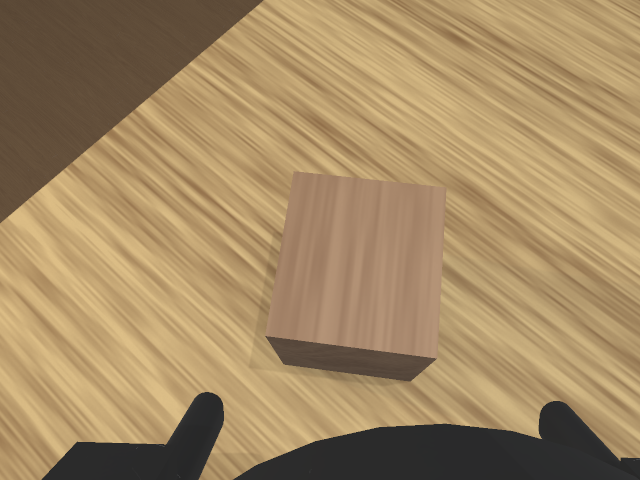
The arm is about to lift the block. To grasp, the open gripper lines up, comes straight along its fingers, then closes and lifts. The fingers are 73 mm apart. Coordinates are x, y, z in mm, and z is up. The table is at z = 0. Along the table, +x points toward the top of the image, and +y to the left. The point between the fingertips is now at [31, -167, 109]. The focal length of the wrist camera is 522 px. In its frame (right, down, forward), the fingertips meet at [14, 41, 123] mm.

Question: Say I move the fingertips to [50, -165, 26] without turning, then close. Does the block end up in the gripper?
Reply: No

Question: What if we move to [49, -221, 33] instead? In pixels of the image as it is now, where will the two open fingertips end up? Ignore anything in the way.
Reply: [406, 372] and [600, 377]
